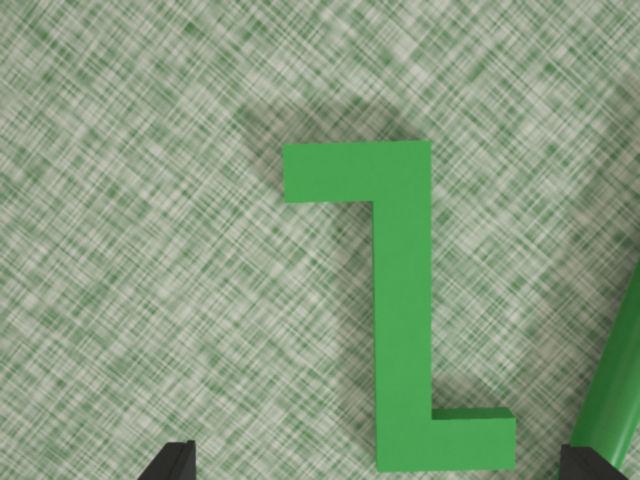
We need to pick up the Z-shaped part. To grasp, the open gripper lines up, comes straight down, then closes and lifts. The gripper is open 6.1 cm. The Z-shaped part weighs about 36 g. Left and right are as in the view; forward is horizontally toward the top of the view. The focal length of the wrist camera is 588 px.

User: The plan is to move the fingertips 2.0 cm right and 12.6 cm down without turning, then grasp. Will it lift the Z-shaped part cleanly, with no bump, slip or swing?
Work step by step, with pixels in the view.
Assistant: Open fingertips: [319, 287] and [479, 288]
Their height above the table: 0.4 cm
Way in: clear.
The fingers overlap it by 0.6 cm from their tips.
Width at the pads: 2.0 cm
Once gripped, the pads press on it head-on.
Weight: about 36 g
Center of mass: [401, 310], 0.8 cm horizontally from the middle of where it's gripped
The pads can hold that.
Answer: Yes.
